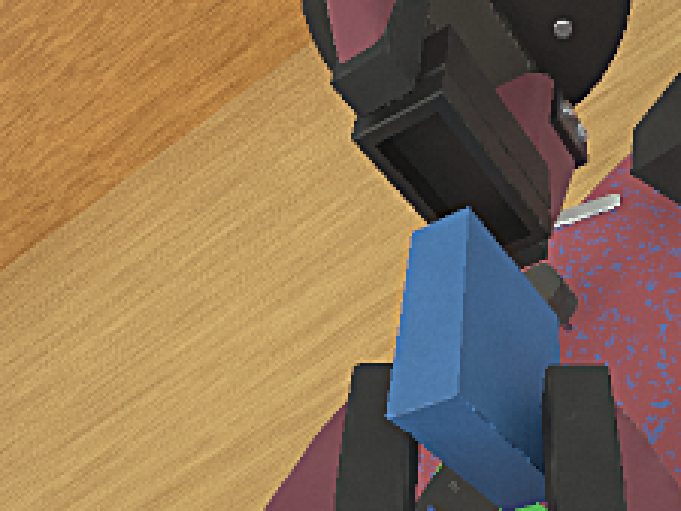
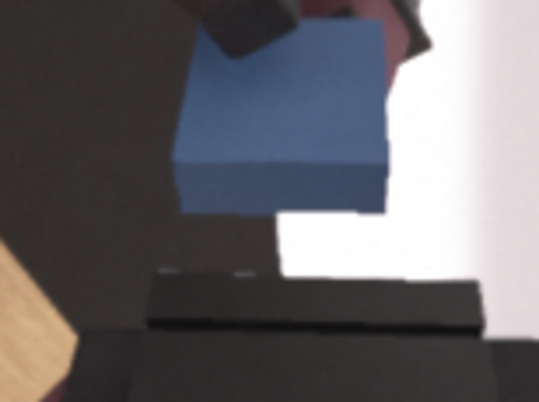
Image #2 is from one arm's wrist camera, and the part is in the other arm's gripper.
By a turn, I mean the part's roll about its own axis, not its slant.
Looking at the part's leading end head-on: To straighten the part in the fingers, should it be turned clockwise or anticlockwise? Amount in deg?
31° anticlockwise
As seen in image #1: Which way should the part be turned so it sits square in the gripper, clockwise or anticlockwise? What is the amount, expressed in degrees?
31° clockwise
